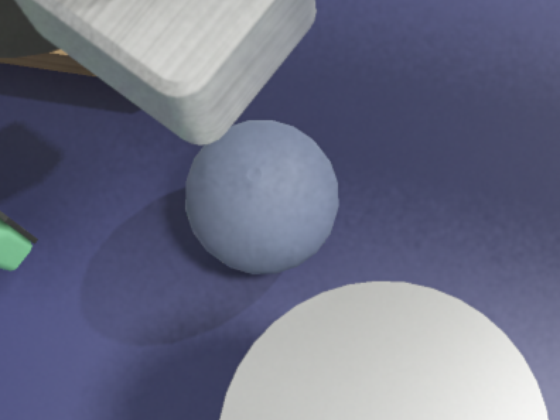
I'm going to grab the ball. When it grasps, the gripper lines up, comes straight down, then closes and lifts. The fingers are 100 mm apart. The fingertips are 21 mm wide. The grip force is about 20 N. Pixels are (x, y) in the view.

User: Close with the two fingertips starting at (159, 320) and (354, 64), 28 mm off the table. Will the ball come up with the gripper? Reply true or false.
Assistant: true
